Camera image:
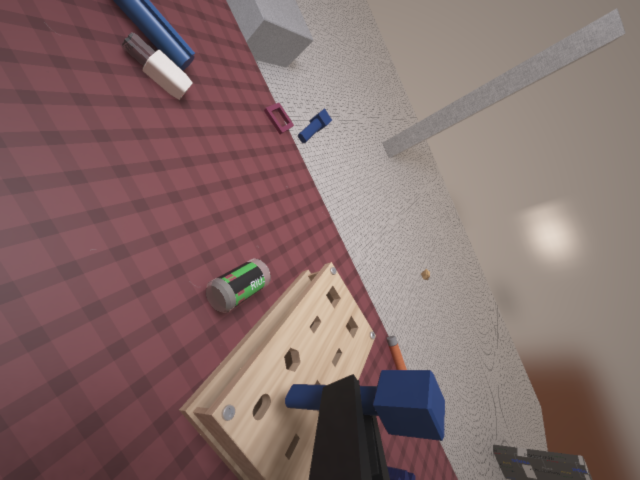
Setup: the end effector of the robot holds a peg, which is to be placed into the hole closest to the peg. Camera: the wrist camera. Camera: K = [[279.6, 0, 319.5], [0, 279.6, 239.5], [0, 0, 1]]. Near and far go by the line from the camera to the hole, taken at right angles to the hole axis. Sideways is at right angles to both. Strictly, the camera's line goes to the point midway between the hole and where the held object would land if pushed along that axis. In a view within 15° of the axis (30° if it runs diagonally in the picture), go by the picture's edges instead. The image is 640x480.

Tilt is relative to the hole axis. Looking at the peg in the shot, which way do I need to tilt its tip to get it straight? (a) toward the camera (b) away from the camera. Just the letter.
b

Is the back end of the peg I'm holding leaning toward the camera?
No.

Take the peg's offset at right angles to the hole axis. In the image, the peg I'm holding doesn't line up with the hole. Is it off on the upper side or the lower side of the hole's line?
upper

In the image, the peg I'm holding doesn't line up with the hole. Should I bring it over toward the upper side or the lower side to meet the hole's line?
lower

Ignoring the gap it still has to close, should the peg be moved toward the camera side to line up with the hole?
Yes

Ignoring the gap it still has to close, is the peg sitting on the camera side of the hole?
No
